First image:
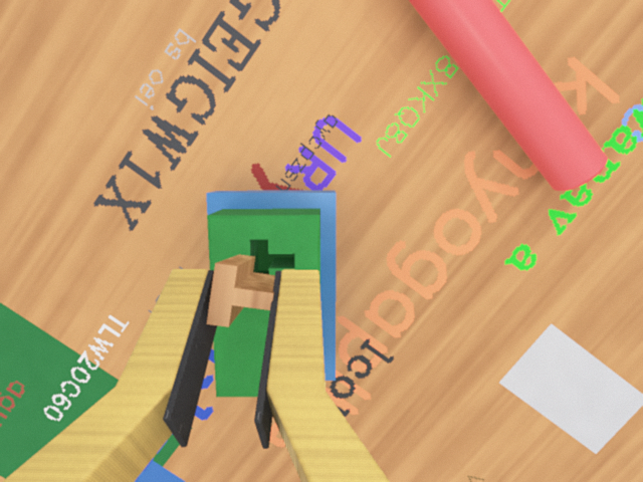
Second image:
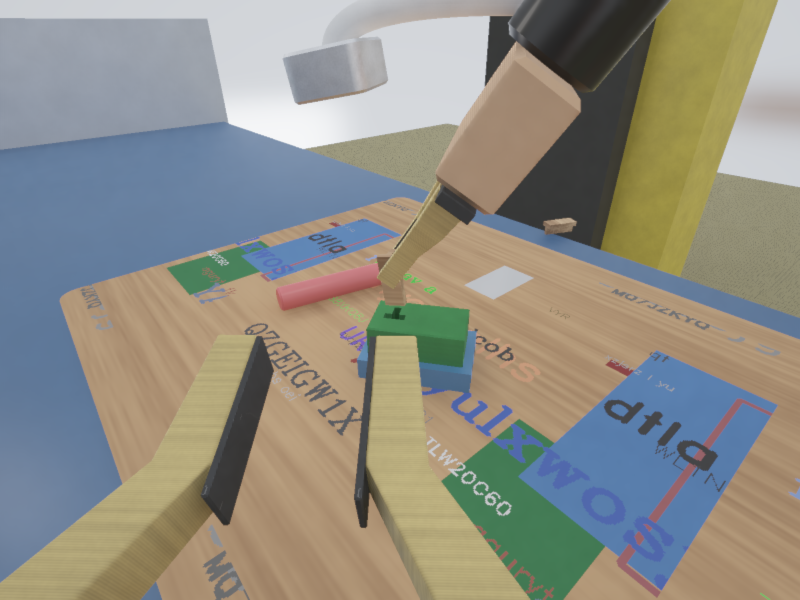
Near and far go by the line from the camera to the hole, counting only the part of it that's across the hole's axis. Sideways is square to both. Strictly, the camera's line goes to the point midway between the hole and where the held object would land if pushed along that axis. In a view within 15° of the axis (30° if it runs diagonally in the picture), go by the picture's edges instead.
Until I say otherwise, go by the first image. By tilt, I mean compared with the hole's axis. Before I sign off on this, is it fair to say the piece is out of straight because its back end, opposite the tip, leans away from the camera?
No
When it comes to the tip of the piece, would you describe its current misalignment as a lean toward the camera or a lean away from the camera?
Away
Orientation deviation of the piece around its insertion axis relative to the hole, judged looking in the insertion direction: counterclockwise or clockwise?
clockwise
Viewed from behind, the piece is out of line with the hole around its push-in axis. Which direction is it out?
Clockwise
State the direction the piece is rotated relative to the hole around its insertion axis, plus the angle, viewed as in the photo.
clockwise, 9°
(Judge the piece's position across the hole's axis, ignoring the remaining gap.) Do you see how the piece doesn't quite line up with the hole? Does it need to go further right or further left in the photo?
It needs to go further right.
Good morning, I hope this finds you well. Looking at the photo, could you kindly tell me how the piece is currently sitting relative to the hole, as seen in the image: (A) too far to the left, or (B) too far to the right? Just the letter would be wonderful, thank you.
A
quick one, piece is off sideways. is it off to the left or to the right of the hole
to the left
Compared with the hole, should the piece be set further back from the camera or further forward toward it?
Further forward
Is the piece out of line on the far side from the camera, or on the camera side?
On the far side from the camera, 3.7 mm.
